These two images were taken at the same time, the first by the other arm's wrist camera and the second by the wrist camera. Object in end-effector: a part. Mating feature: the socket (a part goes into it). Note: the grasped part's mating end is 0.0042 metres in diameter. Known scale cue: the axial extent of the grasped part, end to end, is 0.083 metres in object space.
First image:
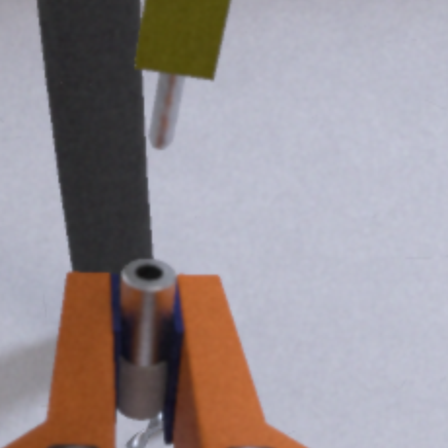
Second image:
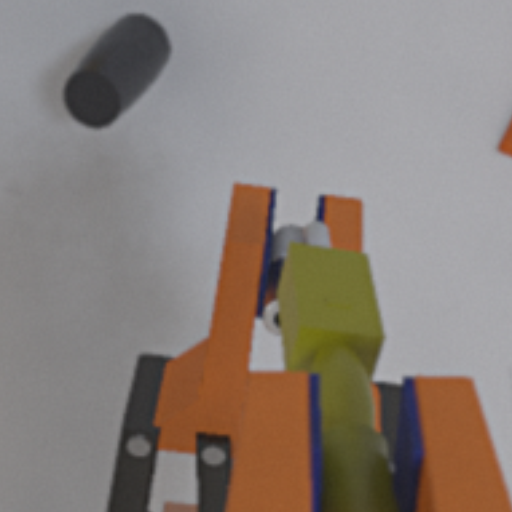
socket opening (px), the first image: (149, 272)
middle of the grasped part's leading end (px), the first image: (159, 146)
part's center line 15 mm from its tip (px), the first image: (175, 57)
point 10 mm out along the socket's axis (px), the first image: (153, 215)
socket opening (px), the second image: (285, 319)
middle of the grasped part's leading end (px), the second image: (315, 228)
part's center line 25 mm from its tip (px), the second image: (327, 313)
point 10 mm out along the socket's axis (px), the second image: (282, 351)
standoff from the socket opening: 8 mm
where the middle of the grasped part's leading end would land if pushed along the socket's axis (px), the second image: (316, 202)
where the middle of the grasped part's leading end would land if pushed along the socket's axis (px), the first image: (156, 191)

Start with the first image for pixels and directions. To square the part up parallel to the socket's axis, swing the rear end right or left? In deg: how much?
6 deg left

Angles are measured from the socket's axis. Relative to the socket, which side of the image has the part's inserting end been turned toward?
Left

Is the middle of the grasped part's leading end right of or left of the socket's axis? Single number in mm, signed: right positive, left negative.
0

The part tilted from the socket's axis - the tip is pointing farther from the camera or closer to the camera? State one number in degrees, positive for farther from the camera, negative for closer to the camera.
-2

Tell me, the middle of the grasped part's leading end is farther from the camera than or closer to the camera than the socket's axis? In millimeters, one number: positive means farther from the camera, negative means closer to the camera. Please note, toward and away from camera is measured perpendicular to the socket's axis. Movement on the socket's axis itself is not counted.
24

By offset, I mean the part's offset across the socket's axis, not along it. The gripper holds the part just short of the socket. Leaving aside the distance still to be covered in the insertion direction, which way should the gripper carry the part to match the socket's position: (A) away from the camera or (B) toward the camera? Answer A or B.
B

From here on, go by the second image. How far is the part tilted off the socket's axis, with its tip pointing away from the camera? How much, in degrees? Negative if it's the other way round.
1
